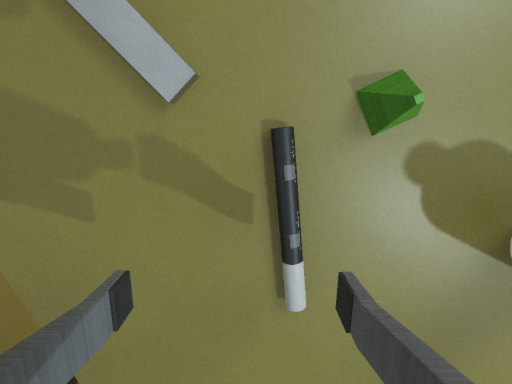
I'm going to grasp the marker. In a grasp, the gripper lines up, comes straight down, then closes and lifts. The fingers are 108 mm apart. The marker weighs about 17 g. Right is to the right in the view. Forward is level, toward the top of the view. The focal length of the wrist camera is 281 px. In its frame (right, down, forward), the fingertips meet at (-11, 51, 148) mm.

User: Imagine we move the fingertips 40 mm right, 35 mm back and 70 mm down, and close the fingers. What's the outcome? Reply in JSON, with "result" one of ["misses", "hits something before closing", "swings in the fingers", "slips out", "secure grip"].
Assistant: {"result": "secure grip"}

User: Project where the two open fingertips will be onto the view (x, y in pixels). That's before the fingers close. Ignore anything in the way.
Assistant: (224, 278) and (359, 278)
